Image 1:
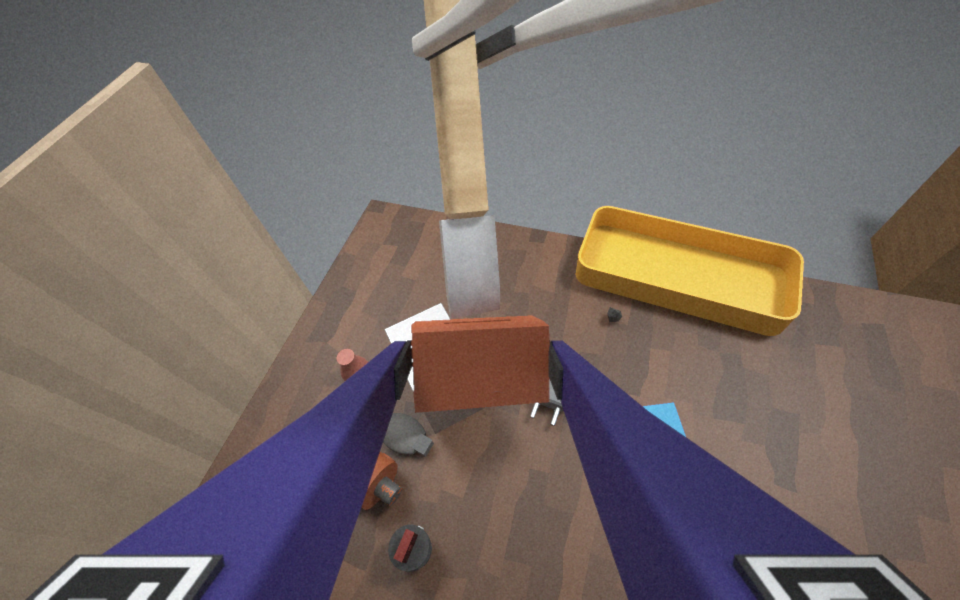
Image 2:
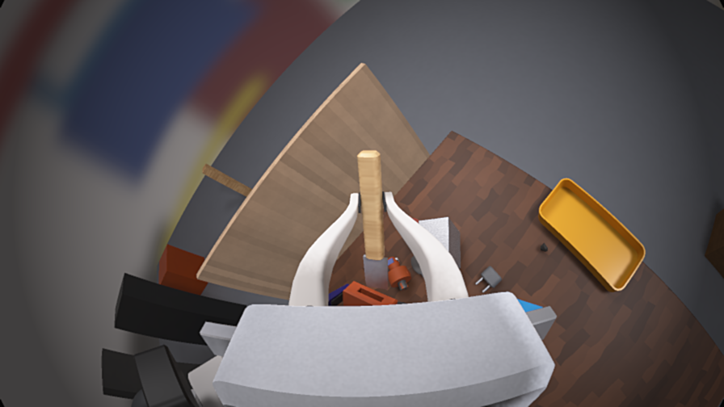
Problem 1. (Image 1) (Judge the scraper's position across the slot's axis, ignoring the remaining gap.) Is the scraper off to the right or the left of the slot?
It's off to the left.
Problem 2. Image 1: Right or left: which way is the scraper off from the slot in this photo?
It's off to the left.
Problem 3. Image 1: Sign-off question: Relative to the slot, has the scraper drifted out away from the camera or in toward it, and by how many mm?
Out away from the camera, 10 mm
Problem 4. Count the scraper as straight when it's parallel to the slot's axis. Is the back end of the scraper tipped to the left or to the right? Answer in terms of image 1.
left
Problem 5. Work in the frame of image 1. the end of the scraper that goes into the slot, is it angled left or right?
right
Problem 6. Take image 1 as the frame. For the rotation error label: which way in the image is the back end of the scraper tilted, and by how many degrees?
Left, 4°
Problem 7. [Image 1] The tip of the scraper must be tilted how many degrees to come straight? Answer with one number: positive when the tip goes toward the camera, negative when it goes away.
+6°
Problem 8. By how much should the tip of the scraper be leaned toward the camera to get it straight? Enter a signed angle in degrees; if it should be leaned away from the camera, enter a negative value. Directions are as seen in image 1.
6°
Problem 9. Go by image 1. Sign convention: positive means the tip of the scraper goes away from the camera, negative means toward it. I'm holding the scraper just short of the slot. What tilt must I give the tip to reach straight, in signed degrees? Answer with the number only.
-6
